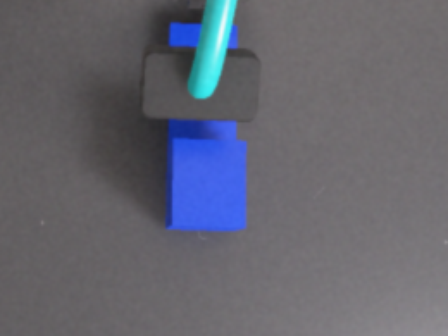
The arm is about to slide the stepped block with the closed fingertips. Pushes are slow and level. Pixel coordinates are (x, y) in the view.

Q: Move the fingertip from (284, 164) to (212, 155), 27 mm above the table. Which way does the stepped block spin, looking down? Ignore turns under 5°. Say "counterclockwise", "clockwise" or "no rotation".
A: no rotation
